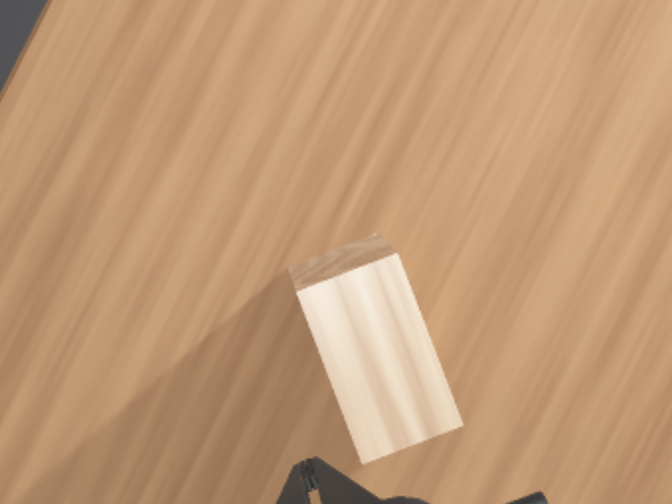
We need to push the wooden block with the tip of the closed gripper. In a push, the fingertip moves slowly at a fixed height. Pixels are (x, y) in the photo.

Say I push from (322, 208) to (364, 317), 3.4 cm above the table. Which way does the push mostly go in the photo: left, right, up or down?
down

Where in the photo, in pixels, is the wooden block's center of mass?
(371, 342)

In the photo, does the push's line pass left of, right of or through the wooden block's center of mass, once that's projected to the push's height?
Through it

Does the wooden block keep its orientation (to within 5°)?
Yes.
